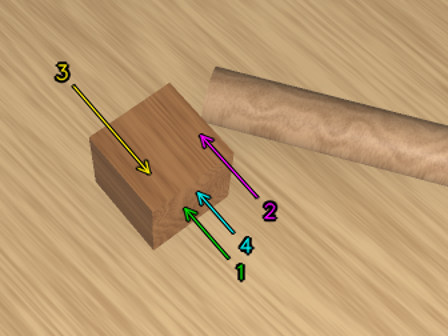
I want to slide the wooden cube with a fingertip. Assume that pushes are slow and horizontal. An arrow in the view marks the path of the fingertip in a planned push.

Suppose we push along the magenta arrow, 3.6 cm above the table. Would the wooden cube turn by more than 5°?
Yes
